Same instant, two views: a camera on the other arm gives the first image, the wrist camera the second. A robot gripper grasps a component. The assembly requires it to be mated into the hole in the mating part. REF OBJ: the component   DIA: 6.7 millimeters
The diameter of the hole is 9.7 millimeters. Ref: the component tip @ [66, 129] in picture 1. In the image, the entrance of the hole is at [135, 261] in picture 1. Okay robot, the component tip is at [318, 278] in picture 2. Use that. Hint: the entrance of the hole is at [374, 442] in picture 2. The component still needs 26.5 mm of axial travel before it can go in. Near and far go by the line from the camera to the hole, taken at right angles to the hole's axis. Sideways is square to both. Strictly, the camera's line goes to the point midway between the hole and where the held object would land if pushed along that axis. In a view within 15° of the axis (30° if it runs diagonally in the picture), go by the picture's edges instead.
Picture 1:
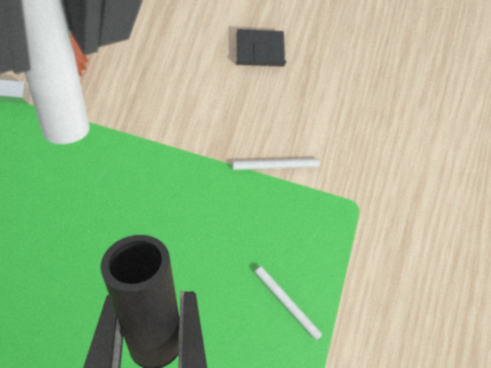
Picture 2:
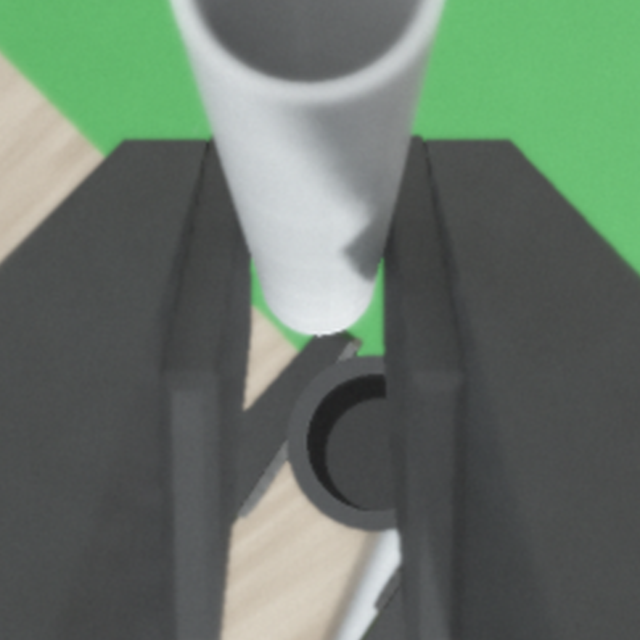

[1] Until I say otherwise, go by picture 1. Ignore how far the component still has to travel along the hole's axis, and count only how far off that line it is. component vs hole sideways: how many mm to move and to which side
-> 4.8 mm, right
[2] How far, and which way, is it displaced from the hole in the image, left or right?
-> 4.8 mm left
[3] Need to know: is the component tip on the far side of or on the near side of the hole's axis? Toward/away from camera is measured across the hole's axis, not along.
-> far side
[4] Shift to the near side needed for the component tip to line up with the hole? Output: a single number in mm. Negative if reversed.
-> 7.7
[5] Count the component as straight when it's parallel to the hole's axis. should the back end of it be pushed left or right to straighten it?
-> left
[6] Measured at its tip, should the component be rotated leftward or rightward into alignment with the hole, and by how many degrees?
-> Rightward, 3°
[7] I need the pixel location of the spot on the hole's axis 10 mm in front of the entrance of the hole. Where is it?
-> [126, 226]
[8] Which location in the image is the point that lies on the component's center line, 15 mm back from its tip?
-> [42, 36]
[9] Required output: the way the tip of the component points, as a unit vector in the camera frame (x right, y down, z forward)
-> [-0.06, 0.71, 0.70]
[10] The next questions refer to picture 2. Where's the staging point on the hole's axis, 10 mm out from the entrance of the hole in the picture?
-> [371, 436]
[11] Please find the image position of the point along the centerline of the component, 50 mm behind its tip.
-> [312, 120]
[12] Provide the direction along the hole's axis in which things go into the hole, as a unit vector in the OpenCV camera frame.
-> [0.05, 0.18, 0.98]
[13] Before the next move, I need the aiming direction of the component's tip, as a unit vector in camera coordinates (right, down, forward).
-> [0.00, 0.17, 0.98]
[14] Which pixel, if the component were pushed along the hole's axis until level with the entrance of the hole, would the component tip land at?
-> [336, 321]
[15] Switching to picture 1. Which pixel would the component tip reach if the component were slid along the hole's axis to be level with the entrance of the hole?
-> [101, 238]
